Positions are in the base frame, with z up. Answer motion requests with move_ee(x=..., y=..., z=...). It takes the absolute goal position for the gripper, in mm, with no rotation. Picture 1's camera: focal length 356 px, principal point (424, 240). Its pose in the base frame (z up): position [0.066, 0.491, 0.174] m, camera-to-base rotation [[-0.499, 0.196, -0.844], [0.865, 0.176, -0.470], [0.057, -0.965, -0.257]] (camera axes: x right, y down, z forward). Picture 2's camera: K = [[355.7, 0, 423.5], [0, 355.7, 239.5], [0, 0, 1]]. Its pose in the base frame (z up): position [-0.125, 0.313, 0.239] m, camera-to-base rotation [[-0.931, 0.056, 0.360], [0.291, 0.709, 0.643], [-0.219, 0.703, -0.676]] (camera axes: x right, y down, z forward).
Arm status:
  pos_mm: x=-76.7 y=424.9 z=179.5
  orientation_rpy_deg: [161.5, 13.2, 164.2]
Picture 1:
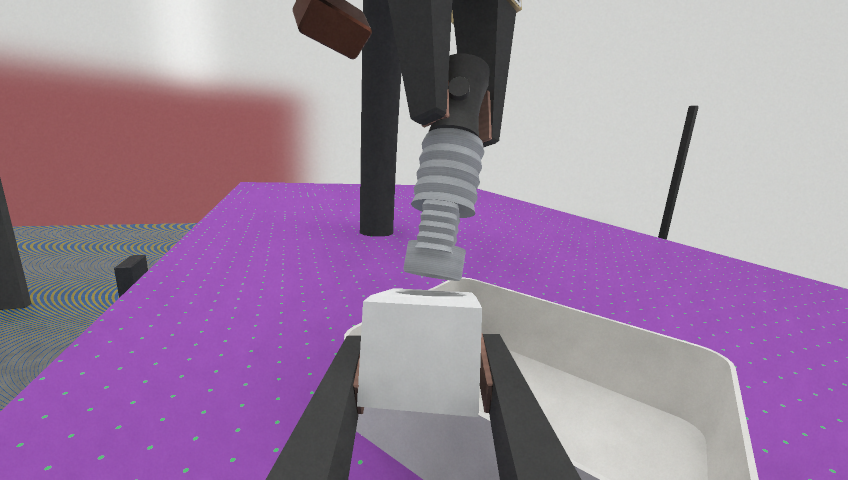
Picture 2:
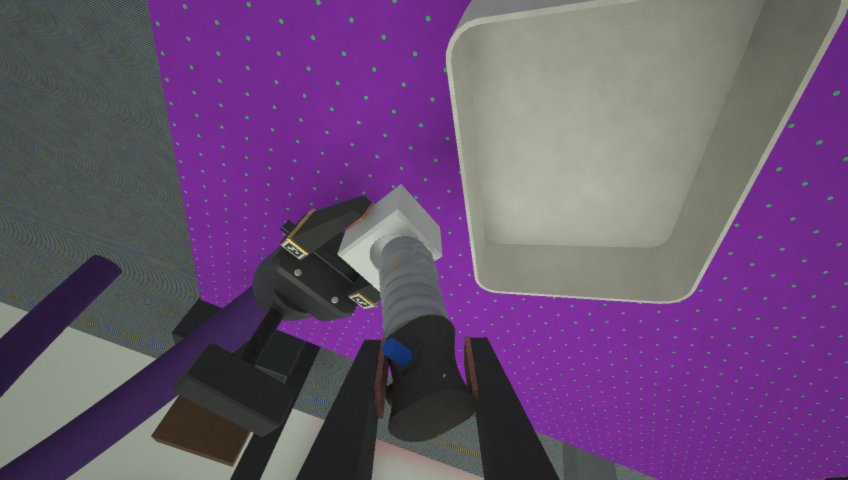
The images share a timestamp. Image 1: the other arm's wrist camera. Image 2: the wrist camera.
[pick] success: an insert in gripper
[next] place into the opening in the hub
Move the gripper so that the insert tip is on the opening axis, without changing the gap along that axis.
move_ee(x=-70.4, y=428.0, z=181.9)
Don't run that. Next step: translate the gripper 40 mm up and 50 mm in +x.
move_ee(x=-26.7, y=424.9, z=219.5)
